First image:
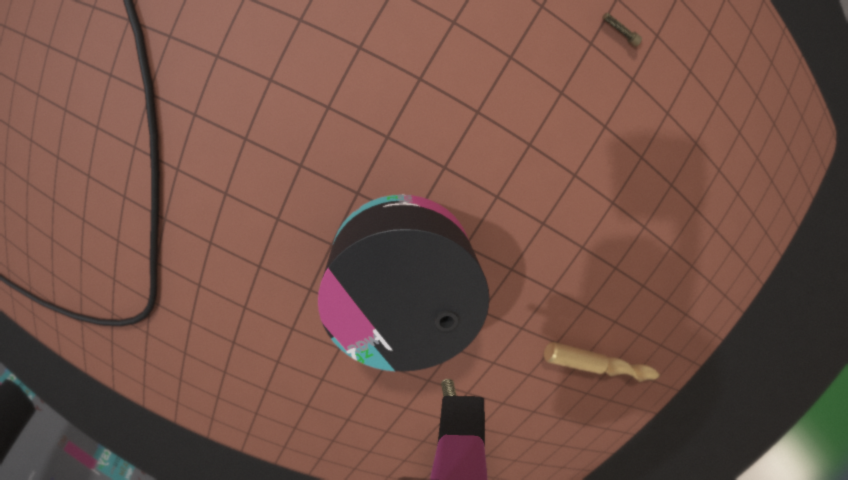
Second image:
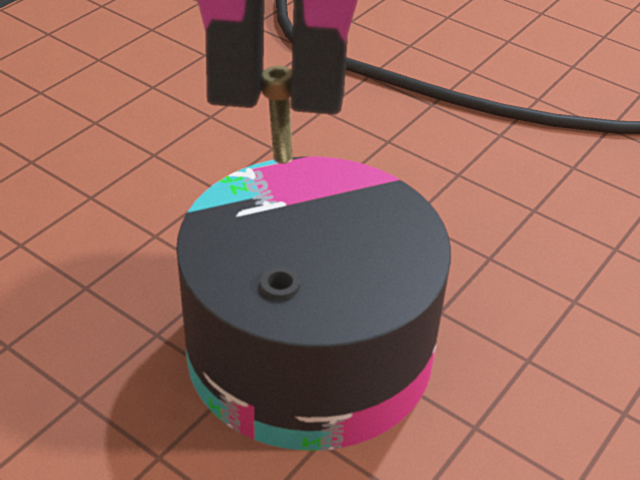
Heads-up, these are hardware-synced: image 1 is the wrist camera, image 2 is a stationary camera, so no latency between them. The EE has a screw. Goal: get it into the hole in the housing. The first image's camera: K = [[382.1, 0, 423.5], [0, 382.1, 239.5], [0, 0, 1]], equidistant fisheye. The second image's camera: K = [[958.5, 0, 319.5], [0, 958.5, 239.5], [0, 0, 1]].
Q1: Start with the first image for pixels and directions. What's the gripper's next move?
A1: Swing the screw's rear end 3 degrees to the near side, pivoting on its tip. Shift the screw 3.7 mm right. Then guide it straight in.
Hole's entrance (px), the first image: (446, 322)
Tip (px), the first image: (447, 382)
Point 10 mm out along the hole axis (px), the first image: (450, 339)
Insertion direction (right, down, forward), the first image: [-0.08, -0.41, 0.91]
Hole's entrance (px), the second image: (280, 280)
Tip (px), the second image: (283, 158)
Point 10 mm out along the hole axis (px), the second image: (280, 247)
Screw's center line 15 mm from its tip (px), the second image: (278, 95)
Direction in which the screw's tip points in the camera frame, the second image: [0.03, 0.73, 0.68]
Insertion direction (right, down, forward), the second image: [-0.03, 0.73, 0.69]
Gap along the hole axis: 30.8 mm
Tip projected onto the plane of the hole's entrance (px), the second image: (282, 268)
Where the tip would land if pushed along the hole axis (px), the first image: (436, 323)
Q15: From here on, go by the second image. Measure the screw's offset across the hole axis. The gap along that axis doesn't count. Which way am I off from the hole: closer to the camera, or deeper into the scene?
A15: Deeper into the scene.
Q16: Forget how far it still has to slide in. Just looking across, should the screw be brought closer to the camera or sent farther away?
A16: closer
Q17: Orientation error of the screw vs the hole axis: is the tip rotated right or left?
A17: Right
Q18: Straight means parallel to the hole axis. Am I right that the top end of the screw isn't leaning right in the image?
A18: Yes
